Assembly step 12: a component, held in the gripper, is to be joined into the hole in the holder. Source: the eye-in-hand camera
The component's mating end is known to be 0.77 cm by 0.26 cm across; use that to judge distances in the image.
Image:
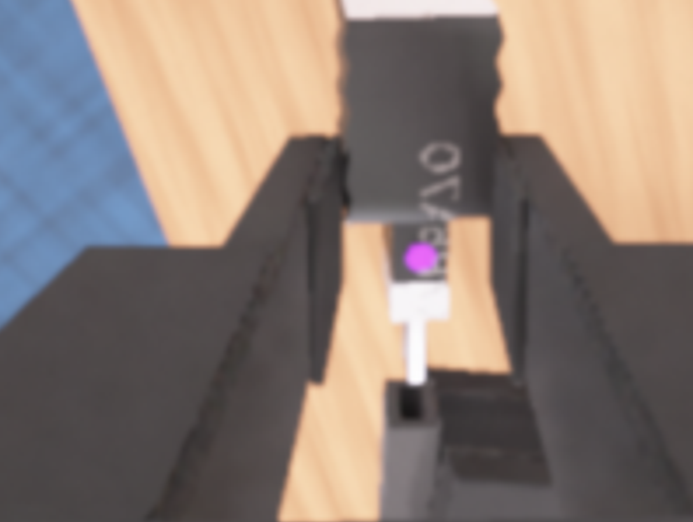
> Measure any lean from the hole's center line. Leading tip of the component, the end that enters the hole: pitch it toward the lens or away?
Away

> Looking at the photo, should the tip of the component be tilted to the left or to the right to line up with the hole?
To the left.

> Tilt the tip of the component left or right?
Left

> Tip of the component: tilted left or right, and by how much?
Right by 2°
